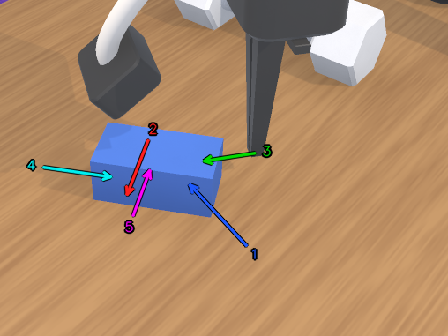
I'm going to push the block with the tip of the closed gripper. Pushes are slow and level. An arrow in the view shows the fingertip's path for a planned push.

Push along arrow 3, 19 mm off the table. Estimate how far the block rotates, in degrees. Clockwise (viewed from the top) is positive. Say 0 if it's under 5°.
0
